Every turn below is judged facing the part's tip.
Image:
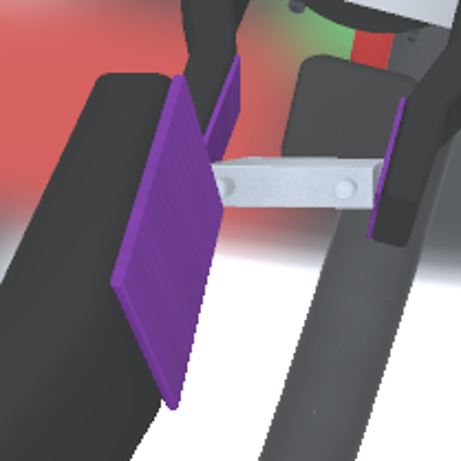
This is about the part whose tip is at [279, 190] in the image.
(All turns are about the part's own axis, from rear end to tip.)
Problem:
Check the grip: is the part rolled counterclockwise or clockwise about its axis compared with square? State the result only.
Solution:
Counterclockwise
